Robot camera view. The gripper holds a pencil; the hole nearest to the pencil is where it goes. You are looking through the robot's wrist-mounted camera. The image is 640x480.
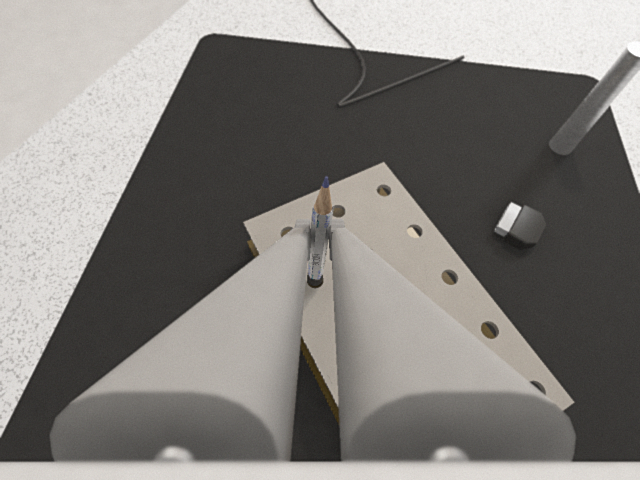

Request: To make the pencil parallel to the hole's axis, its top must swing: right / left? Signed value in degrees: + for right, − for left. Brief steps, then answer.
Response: Lower end at (314, 279)
50 mm back along its center line: (320, 231)
If it were straight, that would be at (315, 235)
The difference has a component of 5.1 px right
At about 2.27 px/mm, that's 5.1 / 2.27 = 2.2 mm
Its top leans asin(2.2 / 50) = 3° that way, so its lower end points left
Answer: -3
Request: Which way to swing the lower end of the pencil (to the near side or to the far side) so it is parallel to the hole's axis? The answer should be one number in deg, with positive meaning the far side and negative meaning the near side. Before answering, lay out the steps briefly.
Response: If it were straight, the pencil would be seen about 23° from end-on
It's seen about 25° from end-on
Its top leans 25 - 23 = 2° to the far side, so its lower end points to the near side
Answer: 2
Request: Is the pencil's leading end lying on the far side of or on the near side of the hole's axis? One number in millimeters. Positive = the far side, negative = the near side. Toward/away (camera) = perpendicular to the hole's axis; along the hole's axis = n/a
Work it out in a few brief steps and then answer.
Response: Lower end at (314, 279), hole at (315, 280)
Gap along the axis ≈ 2.8 mm
Pushed straight in, it lands at (314, 281)
Its miss has a component of 1.4 px to the near side
Scale that way ≈ 1.66 px/mm
Offset = 1.4 / 1.66 = 0.8 mm
Answer: -0.8
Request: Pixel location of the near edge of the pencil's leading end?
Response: (314, 285)
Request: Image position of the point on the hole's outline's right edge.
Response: (323, 280)
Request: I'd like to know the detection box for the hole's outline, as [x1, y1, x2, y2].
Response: [306, 272, 323, 288]
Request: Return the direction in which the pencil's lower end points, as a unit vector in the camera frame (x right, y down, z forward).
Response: [-0.07, 0.52, 0.85]
